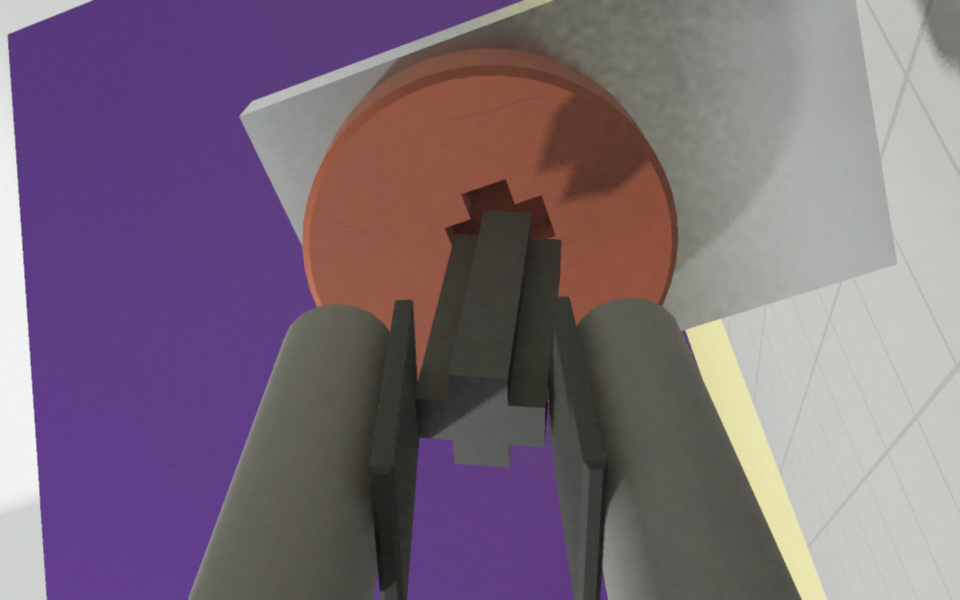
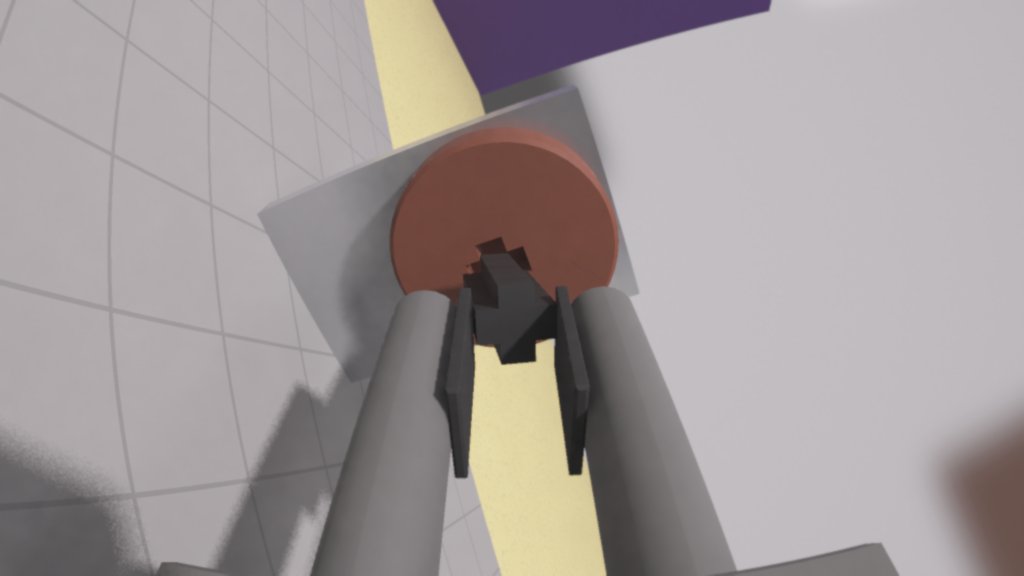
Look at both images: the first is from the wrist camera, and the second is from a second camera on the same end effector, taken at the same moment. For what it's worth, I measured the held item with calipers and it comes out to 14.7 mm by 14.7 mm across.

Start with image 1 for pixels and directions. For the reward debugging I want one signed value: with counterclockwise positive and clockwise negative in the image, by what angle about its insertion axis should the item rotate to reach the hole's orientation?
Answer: 19°

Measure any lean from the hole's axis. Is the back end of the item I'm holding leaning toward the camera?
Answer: No.

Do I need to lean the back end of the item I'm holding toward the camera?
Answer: Yes.

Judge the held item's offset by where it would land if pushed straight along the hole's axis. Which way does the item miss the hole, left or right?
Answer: right

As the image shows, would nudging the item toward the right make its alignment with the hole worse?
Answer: Yes

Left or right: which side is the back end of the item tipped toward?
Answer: Left

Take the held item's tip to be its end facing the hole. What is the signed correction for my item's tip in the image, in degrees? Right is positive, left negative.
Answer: -9°

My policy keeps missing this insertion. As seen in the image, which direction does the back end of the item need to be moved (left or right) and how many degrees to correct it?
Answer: Right, 9 degrees
